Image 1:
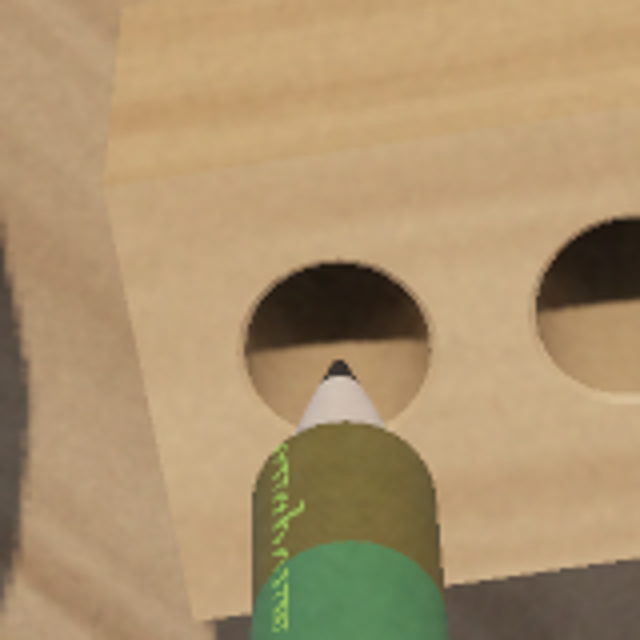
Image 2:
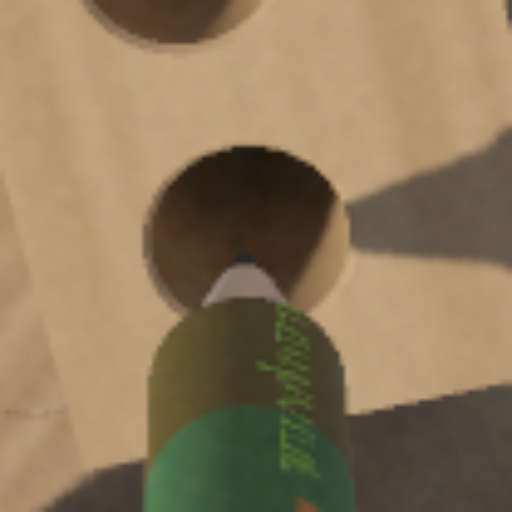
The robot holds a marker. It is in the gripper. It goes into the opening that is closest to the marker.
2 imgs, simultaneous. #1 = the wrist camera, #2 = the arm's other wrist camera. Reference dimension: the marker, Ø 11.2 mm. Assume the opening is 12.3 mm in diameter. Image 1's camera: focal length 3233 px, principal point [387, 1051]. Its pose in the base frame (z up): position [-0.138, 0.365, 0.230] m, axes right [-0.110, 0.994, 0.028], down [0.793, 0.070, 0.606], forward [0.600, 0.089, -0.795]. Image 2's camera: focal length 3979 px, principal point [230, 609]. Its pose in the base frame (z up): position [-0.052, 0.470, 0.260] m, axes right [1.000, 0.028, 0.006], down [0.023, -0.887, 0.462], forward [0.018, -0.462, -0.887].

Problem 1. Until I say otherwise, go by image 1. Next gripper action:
It's lined up and straight, so guide it straight in.
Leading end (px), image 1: [338, 367]
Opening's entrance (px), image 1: [337, 354]
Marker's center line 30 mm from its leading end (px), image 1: [348, 595]
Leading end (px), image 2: [244, 260]
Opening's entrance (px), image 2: [250, 242]
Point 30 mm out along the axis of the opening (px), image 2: [255, 447]
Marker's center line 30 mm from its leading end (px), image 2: [249, 470]
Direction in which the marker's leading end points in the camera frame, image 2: [-0.01, -0.46, 0.89]
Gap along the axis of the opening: 2.9 mm
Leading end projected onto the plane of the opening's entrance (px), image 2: [243, 242]
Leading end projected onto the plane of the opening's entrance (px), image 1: [338, 348]

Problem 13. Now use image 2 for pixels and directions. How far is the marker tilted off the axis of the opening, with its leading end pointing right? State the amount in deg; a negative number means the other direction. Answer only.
0
